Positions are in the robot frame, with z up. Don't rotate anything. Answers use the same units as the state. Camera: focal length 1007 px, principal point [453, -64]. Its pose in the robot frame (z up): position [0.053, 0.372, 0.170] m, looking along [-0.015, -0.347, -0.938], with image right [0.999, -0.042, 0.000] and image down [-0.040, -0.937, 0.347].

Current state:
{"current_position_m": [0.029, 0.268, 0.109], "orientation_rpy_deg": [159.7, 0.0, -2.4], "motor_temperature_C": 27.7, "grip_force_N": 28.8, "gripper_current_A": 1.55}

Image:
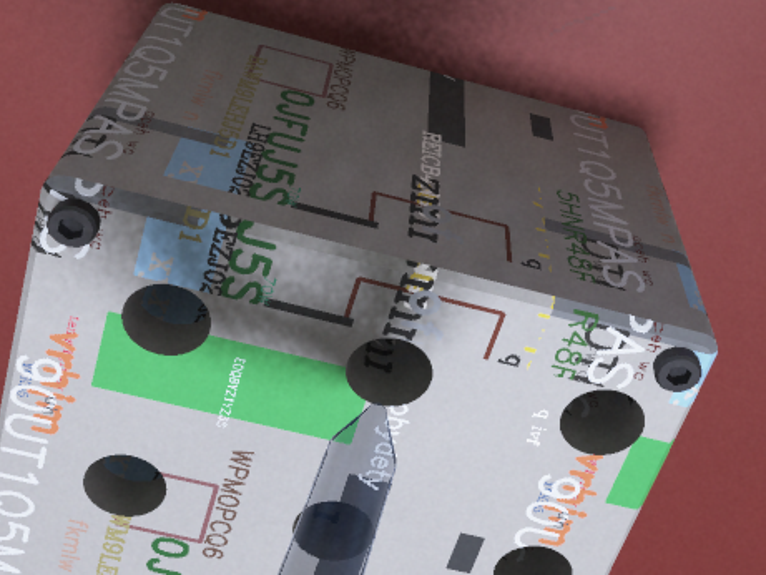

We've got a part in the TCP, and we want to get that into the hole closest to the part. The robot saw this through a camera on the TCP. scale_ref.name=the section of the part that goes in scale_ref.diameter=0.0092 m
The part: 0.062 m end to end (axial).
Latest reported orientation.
[159.7, 0.0, -2.4]
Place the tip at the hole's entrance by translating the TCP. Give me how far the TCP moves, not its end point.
[0.001, -0.001, -0.008]
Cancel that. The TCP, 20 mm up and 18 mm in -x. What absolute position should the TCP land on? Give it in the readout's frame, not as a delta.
[0.011, 0.268, 0.129]
